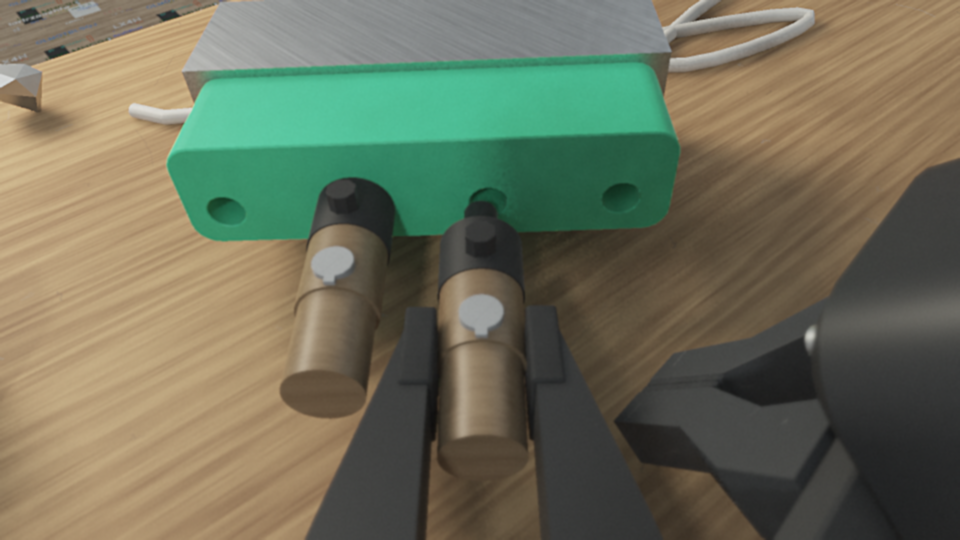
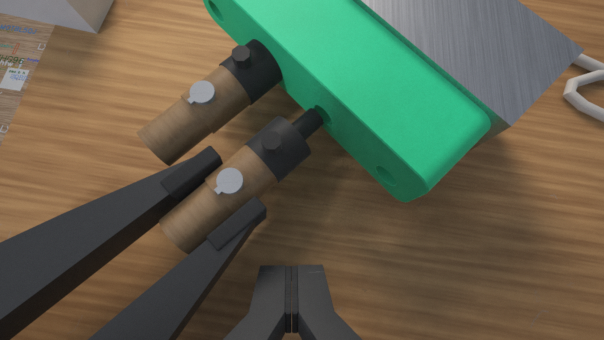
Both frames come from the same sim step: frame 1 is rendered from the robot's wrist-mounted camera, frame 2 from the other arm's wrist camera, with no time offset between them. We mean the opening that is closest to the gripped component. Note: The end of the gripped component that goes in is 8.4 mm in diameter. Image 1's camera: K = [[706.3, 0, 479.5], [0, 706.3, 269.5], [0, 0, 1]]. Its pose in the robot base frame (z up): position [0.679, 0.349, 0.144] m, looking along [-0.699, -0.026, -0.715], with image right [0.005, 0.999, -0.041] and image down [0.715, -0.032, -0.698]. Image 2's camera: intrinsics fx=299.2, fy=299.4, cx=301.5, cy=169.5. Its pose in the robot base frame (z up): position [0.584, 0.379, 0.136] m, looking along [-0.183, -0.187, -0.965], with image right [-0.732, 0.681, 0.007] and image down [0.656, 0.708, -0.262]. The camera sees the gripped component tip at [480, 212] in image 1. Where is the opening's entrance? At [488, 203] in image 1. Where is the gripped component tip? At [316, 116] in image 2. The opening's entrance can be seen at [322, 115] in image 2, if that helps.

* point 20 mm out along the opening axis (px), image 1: [489, 259]
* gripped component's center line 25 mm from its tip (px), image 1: [481, 285]
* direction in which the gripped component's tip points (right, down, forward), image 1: [0.00, -0.72, 0.70]
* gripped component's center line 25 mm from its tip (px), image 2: [269, 157]
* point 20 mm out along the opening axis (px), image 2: [284, 148]
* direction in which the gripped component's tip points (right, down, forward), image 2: [0.73, -0.66, 0.18]
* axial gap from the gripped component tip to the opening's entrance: 1 mm
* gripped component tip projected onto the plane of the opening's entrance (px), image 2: [319, 114]
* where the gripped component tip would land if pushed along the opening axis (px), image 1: [480, 209]
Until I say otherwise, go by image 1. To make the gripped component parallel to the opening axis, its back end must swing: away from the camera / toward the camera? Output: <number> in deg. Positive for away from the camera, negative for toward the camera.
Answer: 0.0
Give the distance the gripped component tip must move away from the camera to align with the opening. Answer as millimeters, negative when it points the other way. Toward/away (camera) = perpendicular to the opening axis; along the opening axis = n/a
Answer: -2
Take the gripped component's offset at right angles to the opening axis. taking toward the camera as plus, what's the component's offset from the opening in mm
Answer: -2 mm
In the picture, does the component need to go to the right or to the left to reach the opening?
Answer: It needs to go to the right.
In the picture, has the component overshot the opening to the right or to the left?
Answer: It has overshot to the left.
